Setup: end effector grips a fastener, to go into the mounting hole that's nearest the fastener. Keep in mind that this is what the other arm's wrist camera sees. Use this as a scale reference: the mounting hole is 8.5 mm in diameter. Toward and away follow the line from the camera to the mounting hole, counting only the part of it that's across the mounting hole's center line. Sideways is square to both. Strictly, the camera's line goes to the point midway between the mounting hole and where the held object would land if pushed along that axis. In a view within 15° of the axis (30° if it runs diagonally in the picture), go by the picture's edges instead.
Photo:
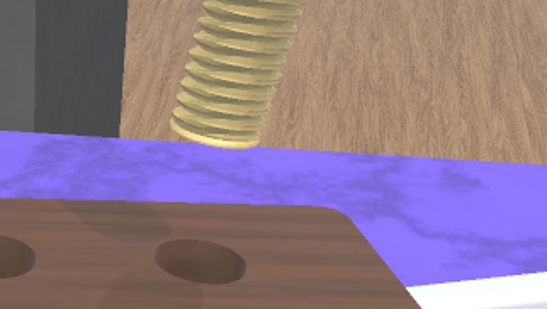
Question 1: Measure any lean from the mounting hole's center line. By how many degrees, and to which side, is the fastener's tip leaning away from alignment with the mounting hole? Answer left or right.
3.2 degrees, left
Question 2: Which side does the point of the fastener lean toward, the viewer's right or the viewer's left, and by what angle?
The viewer's left, 3.2°
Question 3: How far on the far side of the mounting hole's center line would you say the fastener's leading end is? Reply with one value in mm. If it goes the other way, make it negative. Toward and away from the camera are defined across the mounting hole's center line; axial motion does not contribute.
0.3
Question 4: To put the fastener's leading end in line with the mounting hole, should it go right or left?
Right
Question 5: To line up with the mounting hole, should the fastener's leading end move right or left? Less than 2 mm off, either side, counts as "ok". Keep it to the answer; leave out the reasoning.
ok
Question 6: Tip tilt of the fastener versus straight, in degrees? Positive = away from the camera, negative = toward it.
-5.7°
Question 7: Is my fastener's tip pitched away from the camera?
No.
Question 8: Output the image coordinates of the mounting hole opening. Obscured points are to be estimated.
(200, 260)
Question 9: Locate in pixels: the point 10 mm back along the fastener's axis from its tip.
(249, 15)
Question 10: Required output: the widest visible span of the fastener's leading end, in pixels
91 px
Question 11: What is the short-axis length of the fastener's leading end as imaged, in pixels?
24 px
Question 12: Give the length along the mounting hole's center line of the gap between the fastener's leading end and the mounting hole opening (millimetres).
12.0 mm
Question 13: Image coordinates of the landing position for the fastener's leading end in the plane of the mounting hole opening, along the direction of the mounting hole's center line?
(183, 256)
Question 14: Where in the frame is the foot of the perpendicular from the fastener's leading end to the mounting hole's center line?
(231, 138)
